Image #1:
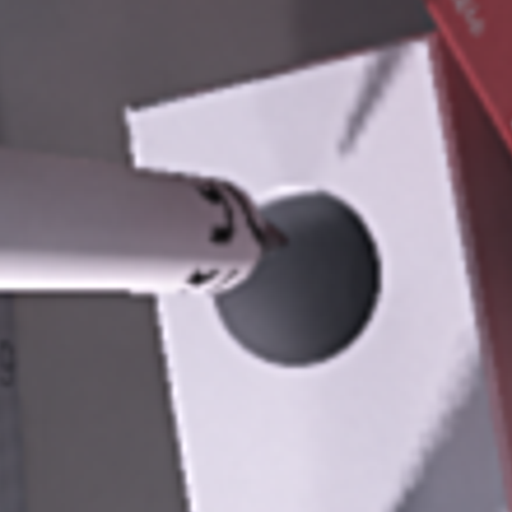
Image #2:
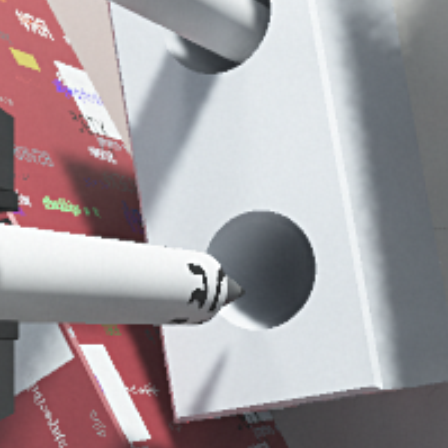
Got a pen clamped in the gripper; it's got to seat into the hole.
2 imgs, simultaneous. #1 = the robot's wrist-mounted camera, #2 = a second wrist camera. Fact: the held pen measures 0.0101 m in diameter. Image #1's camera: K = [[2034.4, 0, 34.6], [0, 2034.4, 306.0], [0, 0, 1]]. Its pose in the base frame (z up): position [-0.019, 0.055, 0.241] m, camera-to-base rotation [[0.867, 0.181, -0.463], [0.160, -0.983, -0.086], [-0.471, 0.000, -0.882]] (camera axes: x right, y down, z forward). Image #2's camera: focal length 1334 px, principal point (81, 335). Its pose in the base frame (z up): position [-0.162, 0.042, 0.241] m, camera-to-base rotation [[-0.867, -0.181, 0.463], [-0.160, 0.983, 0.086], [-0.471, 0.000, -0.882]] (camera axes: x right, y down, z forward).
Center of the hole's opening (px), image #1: (294, 276)
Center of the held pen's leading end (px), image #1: (283, 240)
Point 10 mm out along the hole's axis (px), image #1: (256, 275)
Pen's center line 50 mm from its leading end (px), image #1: (44, 221)
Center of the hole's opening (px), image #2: (258, 270)
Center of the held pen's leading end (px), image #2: (242, 292)
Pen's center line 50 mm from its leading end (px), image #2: (81, 279)
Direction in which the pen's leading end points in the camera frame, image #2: [0.48, 0.00, 0.88]
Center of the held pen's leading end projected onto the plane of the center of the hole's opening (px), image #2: (253, 293)
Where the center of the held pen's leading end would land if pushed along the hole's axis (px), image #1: (301, 241)
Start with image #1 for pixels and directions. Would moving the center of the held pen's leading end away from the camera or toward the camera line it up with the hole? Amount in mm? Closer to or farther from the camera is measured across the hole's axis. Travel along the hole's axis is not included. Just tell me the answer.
Away, 1 mm
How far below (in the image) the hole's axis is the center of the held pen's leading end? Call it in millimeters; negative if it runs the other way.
-3
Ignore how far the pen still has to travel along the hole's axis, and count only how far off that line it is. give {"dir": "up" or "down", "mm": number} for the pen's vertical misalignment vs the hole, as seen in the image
{"dir": "up", "mm": 3}
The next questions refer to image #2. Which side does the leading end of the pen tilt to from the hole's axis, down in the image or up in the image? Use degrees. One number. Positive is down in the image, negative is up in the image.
0
